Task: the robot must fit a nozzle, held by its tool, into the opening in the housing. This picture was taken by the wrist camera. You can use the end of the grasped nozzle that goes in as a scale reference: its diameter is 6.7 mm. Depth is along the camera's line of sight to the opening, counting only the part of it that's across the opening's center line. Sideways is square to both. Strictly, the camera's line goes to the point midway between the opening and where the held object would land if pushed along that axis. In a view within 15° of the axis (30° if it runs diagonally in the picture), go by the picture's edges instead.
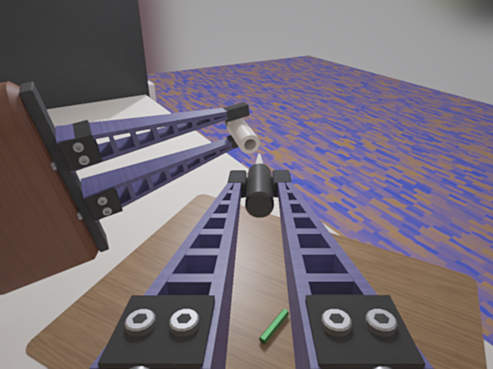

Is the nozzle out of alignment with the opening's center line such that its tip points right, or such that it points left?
right
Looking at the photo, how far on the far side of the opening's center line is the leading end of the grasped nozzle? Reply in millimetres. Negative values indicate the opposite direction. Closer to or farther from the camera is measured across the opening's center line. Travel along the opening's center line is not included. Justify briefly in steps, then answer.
Tip at [259, 154], opening at [250, 144]
Gap along the axis ≈ 11.5 mm
Pushed straight in, it lands at [253, 146]
Its miss has a component of 3.3 px away from the camera
Scale that way ≈ 1.4 px/mm
Offset = 3.3 / 1.4 = 2.4 mm
So: +2.4
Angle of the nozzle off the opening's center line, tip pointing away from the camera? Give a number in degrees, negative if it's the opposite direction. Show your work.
Tip at [259, 154]
50 mm back along its center line: [259, 188]
If it were straight, that would be at [293, 201]
The difference has a component of 26.0 px toward the camera
At about 1.66 px/mm, that's 26.0 / 1.66 = 15.7 mm
Its rear end leans asin(15.7 / 50) = 18° that way, so its tip points away from the camera
So: +18
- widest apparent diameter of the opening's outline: 13 px
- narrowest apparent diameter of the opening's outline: 11 px
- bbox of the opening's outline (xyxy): [244, 138, 256, 150]
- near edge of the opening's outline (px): [246, 140]
